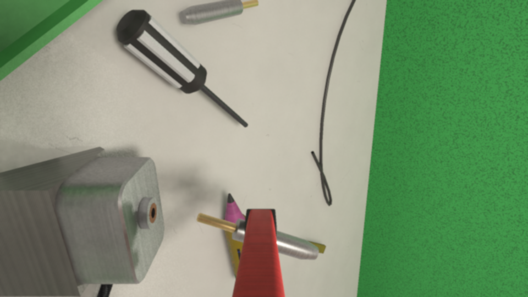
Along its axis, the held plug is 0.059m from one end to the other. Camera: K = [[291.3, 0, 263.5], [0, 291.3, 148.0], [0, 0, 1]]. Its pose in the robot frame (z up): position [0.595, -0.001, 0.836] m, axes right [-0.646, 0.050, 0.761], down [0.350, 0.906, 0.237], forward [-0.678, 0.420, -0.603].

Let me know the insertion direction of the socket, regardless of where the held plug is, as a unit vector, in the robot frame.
[0.65, -0.05, -0.76]

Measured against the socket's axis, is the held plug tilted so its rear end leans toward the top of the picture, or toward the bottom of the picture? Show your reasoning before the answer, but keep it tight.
Tip at [197, 216]
50 mm back along its center line: [298, 248]
If it were straight, that would be at [312, 216]
The difference has a component of 33.3 px toward the bottom of the picture
At about 2.28 px/mm, that's 33.3 / 2.28 = 14.6 mm
Its rear end leans asin(14.6 / 50) = 17° that way, so its tip points toward the top of the picture
Answer: Down

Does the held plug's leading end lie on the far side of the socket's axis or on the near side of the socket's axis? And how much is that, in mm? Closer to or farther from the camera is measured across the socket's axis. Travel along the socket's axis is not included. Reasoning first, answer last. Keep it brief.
Tip at [197, 216], socket at [153, 213]
Gap along the axis ≈ 19.0 mm
Pushed straight in, it lands at [153, 216]
Its miss has a component of 1.1 px to the far side
Scale that way ≈ 0.85 px/mm
Offset = 1.1 / 0.85 = 1.3 mm
Answer: 1.3 mm to the far side

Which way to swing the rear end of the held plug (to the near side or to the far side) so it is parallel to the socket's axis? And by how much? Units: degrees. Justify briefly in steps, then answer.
If it were straight, the held plug would be seen about 77° from end-on
It's seen about 95° from end-on
Its rear end leans 95 - 77 = 18° to the far side, so its tip points to the near side
Answer: 18 degrees to the near side

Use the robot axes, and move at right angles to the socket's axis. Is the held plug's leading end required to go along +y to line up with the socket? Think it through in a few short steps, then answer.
Move toward the bottom of the picture ≈ -1.6 mm, along [0.49, 0.79, 0.37]
Move to the far side ≈ -1.3 mm, along [-0.58, 0.61, -0.54]
y: -1.6 × 0.79 + -1.3 × 0.61 = -2.1 mm
Answer: No

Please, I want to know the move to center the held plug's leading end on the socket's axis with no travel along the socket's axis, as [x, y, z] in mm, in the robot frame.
[0.0, -2.0, 0.1]
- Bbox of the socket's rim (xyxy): [151, 207, 155, 218]
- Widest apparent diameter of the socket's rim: 11 px
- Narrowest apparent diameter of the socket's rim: 4 px
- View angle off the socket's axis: 70 degrees
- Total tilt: 25 degrees
